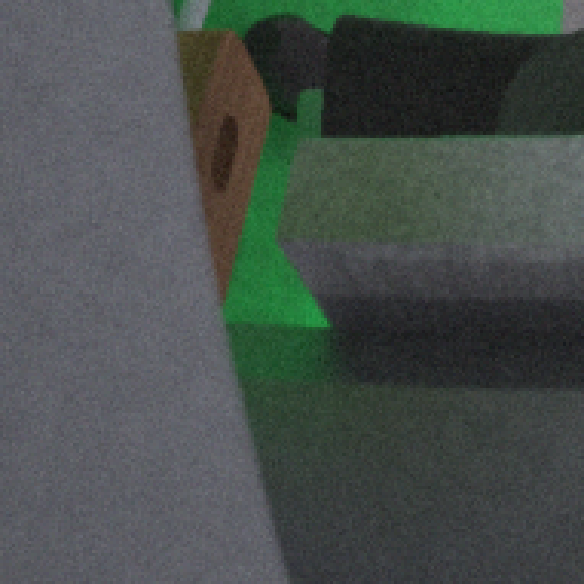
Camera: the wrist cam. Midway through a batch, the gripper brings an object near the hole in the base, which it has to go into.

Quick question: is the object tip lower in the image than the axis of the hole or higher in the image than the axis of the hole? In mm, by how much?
2.9 mm higher
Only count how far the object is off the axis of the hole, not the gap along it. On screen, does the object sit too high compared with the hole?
Yes
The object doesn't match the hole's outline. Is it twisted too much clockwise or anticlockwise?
anticlockwise
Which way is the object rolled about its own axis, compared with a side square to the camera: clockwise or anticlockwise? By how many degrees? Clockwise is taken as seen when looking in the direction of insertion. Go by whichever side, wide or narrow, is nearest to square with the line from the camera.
11° clockwise
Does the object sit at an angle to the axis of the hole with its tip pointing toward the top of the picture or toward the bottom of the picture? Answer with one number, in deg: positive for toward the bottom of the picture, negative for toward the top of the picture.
0
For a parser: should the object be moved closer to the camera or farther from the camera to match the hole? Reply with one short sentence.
It should be moved farther from the camera.
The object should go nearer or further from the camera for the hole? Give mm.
Further, 5.3 mm.
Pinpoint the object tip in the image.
(302, 130)
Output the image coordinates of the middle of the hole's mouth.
(225, 152)
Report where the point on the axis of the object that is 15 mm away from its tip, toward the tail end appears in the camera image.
(423, 130)
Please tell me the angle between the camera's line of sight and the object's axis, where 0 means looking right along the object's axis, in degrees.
69
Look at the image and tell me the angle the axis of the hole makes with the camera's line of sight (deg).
65
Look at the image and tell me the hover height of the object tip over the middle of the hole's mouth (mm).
12.7
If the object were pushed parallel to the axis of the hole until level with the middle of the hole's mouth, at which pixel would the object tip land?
(207, 129)
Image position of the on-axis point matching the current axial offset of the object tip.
(317, 154)
